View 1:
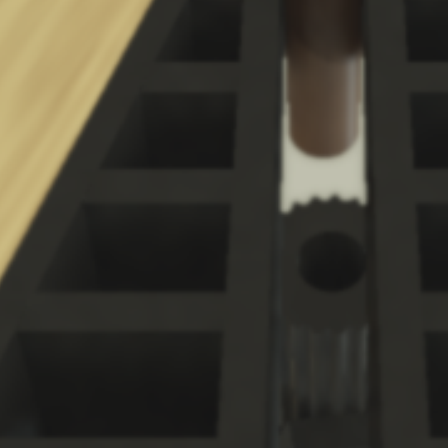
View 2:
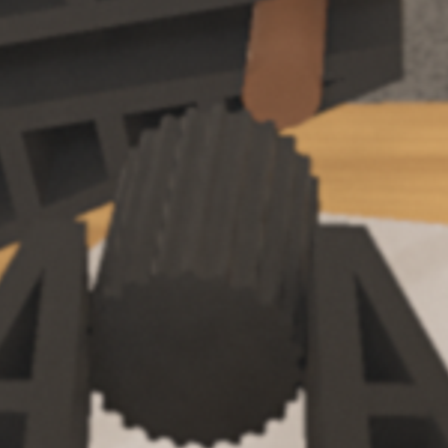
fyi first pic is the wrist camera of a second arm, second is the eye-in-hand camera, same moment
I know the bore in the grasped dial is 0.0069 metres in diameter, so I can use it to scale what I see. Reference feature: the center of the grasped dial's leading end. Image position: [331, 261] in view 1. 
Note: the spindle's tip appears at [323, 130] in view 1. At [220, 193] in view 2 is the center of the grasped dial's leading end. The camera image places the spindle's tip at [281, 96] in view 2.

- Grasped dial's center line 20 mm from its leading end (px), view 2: [194, 346]
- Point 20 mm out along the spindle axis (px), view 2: [268, 225]
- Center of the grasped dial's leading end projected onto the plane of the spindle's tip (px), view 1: [332, 165]
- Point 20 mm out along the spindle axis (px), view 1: [323, 248]
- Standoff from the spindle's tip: 15.9 mm
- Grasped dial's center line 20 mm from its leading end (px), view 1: [331, 364]
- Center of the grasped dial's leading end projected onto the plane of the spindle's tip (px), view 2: [234, 93]

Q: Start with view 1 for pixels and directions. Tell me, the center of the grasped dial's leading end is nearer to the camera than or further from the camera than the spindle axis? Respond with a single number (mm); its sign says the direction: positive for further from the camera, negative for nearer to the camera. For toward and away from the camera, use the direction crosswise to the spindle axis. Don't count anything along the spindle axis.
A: -4.0

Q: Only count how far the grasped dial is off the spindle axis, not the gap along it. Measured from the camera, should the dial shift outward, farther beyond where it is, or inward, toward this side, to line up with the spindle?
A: Outward

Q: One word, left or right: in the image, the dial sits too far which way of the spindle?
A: right

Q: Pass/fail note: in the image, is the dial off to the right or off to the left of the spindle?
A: Off to the right

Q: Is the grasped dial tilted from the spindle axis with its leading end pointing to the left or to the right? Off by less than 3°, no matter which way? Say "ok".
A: ok

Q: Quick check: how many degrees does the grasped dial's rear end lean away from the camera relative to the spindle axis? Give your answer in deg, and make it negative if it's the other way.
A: -0.8

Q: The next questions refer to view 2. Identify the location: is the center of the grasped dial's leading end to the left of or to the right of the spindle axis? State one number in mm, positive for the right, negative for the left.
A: -4.1

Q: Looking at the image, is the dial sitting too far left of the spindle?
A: Yes
